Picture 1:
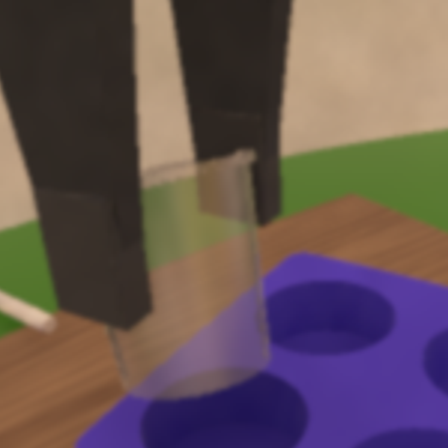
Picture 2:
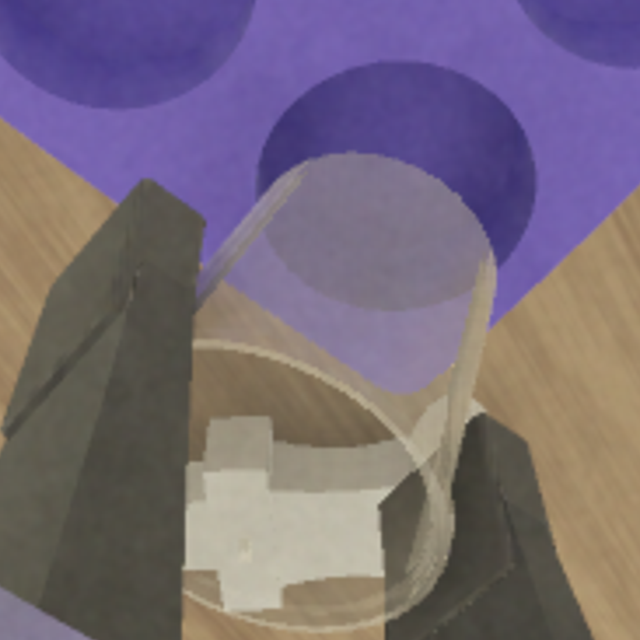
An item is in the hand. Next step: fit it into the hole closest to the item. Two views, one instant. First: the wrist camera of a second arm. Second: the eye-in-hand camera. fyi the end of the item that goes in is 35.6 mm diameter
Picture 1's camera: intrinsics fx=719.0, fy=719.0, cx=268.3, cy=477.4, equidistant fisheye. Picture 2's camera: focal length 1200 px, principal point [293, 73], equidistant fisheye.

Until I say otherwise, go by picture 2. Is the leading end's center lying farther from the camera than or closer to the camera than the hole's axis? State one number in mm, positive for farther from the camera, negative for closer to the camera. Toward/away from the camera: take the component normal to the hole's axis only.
+4.3
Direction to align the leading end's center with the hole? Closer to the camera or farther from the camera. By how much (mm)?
4.3 mm closer
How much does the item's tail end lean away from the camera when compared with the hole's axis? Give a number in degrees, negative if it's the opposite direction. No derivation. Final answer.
+2
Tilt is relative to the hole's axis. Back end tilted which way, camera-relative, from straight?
Away from the camera.
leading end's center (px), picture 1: [196, 368]
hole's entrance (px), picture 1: [223, 418]
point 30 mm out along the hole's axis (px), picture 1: [209, 313]
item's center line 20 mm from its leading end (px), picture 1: [179, 288]
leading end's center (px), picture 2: [370, 265]
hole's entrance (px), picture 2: [396, 192]
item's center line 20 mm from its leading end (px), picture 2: [328, 350]
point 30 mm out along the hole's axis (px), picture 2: [408, 302]
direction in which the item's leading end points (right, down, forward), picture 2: [0.32, -0.41, 0.86]
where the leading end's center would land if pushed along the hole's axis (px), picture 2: [368, 220]
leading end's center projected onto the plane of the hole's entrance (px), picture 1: [203, 410]
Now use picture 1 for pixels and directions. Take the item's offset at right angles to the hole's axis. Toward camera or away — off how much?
4.1 mm away from the camera.
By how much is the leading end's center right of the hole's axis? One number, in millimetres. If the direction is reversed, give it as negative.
-4.7
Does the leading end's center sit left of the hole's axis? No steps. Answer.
yes
